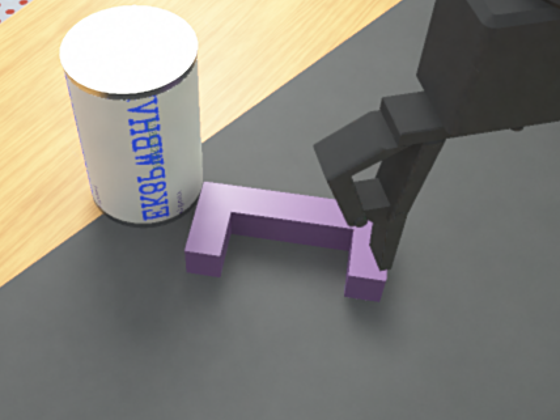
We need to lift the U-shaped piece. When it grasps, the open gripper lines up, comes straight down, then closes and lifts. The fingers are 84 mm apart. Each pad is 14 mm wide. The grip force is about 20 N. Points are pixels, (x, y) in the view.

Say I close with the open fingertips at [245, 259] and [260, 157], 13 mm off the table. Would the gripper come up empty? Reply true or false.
false
